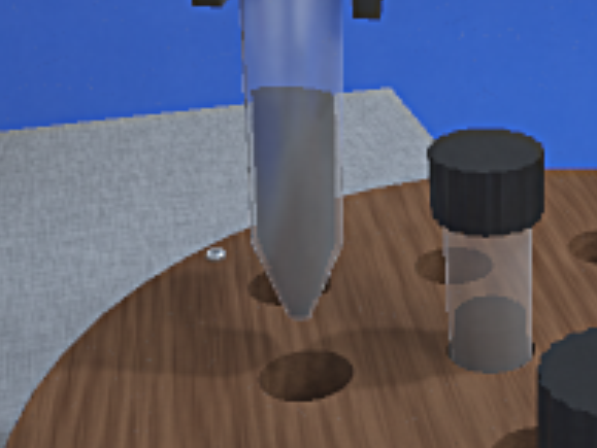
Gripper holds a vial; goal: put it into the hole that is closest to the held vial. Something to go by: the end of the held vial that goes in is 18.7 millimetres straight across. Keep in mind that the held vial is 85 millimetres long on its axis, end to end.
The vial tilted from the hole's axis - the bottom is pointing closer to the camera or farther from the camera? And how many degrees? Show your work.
If it were straight, the vial would be seen about 60° from end-on
It's seen about 68° from end-on
Its top leans 68 - 60 = 8° farther from the camera, so its bottom points closer to the camera
Answer: Closer, 8 degrees
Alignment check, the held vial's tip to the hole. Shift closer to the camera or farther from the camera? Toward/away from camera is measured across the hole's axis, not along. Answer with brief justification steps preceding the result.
Bottom at (299, 316), hole at (306, 375)
Gap along the axis ≈ 9.9 mm
Pushed straight in, it lands at (305, 355)
Its miss has a component of 20.1 px farther from the camera
Scale that way ≈ 2.48 px/mm
Offset = 20.1 / 2.48 = 8.1 mm
Answer: Closer
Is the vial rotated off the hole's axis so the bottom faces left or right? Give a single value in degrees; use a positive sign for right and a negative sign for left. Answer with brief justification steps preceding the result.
Bottom at (299, 316)
50 mm back along its center line: (292, 78)
If it were straight, that would be at (264, 89)
The difference has a component of 30.4 px right
At about 5.37 px/mm, that's 30.4 / 5.37 = 5.7 mm
Its top leans asin(5.7 / 50) = 7° that way, so its bottom points left
Answer: -7
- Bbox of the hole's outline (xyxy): [258, 350, 353, 401]
